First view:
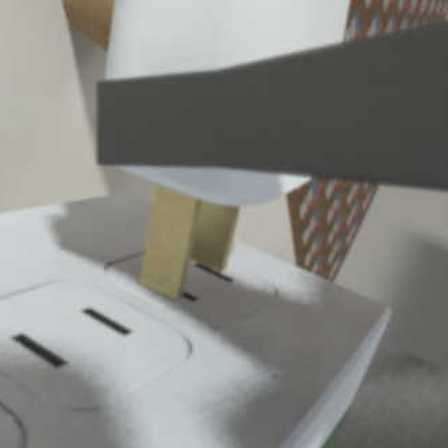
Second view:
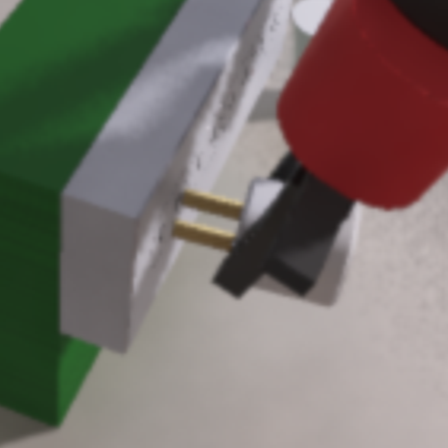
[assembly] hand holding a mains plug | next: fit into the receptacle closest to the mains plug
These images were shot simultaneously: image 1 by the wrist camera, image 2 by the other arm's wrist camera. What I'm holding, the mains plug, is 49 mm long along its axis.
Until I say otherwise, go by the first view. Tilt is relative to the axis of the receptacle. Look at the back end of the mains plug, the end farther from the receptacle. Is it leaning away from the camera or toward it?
Toward it

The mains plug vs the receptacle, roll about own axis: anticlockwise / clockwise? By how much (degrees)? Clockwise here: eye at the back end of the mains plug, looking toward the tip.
2° clockwise

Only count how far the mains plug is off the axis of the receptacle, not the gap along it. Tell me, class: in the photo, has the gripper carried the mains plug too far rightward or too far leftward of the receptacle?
It has carried it too far leftward.

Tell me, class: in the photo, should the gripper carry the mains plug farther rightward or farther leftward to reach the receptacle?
It should carry it farther rightward.

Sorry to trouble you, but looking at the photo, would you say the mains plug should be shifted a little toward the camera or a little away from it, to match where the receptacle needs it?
away

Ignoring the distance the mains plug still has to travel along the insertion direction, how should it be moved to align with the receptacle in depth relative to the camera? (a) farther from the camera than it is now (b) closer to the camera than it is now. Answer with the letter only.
a

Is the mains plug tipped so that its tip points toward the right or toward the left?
Its tip points toward the right.

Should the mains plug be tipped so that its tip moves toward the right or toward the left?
Its tip should move toward the left.

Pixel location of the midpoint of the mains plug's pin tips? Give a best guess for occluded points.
[184, 277]

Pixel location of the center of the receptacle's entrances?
[196, 280]

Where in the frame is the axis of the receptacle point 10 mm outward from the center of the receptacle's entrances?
[215, 220]

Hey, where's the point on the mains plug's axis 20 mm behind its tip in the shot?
[209, 148]

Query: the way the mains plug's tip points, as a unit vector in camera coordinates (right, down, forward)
[-0.11, 0.94, 0.31]

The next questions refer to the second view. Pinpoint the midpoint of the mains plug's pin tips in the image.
[177, 212]

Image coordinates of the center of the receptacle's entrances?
[169, 218]

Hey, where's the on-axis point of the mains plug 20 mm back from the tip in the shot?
[246, 230]

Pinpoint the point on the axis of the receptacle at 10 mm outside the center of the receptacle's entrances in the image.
[203, 229]

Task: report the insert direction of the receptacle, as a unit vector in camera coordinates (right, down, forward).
[-0.93, -0.32, 0.17]

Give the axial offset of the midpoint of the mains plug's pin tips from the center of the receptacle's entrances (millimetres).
1

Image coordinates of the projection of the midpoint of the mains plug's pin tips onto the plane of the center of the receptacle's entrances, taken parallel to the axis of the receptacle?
[173, 210]

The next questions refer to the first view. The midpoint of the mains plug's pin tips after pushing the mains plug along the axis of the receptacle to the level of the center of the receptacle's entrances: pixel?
[182, 284]

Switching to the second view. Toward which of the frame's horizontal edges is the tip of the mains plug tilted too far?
Toward the bottom edge

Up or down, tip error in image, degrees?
Down 4°
